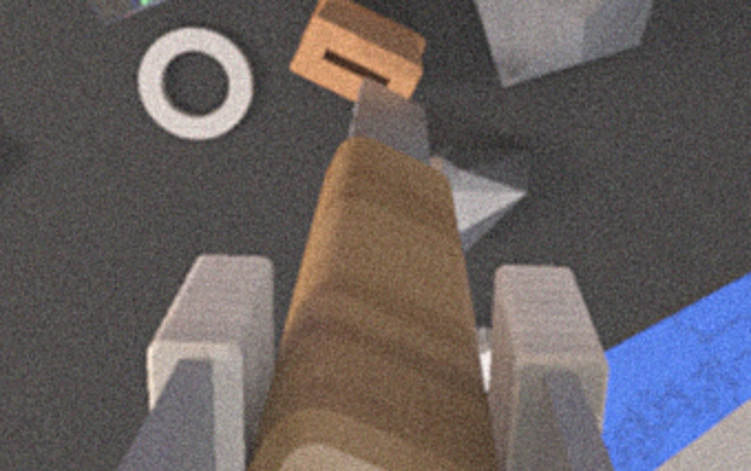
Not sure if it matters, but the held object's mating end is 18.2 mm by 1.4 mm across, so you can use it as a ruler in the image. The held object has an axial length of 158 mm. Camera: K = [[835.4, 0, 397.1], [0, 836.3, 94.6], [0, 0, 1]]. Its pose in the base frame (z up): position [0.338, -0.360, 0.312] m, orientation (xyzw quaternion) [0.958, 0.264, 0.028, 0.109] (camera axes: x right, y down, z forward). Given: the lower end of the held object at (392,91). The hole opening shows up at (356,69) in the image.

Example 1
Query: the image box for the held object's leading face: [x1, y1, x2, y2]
[363, 76, 421, 106]
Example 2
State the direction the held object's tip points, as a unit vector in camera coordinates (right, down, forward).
[0.00, -0.24, 0.97]
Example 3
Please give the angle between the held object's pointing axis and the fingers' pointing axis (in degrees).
1.5
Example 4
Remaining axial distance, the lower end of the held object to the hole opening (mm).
Can't tell exactly when looking along the axis: about 0 to 22 mm. A look from the side would settle it.
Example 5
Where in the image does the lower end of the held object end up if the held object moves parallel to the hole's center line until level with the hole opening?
(393,84)
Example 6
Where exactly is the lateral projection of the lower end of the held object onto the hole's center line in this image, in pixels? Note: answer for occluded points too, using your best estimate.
(354,76)
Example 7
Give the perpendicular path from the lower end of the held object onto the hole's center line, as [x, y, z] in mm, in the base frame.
[-11.0, -1.5, 0.0]
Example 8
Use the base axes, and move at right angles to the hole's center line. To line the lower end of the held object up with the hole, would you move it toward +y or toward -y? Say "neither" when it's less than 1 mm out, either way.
-y
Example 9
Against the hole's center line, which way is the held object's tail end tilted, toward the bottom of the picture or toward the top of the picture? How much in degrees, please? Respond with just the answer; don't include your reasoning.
0.7 degrees down
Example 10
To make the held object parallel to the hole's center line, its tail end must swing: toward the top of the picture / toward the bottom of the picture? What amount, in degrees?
0.7 degrees up
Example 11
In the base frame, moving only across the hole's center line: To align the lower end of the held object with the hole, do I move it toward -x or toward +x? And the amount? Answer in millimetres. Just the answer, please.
11.0 mm -x
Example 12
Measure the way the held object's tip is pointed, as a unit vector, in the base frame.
[-0.01, 0.01, -1.00]
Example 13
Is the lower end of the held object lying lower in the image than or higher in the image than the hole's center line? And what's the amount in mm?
4.3 mm lower
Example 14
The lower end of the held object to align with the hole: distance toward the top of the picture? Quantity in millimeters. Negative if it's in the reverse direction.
4.3
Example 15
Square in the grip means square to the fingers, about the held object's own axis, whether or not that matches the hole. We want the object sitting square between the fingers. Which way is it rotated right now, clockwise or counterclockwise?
Right now it's rotated clockwise, by 25.0°.
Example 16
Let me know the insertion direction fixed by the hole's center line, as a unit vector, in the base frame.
[0.00, 0.00, -1.00]
